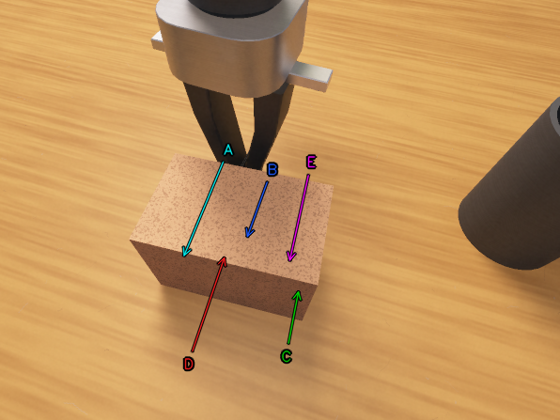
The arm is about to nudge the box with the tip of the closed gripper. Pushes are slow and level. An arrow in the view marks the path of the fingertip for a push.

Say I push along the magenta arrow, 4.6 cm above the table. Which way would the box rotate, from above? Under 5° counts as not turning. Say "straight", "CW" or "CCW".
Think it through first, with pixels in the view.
The push goes from (308, 174) to (289, 260).
In the view, it goes mostly down.
The center of mass is at (240, 239). Projected to the push's height, it's at (239, 228).
The push's line passes right of the center of mass.
Pushing down, right of the center of mass, turns it clockwise.
Answer: CW
